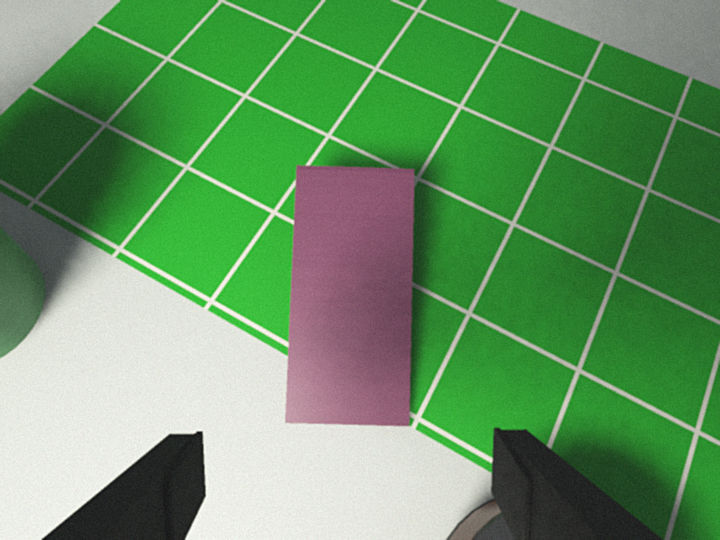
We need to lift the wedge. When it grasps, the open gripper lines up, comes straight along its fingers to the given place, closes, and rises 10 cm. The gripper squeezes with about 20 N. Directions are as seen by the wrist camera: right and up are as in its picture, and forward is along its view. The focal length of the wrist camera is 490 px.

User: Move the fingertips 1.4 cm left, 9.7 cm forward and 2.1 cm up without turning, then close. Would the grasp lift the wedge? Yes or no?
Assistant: No

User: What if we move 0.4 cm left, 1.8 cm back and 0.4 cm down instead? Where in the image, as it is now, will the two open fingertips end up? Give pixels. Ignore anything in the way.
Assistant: (155, 522) and (496, 517)
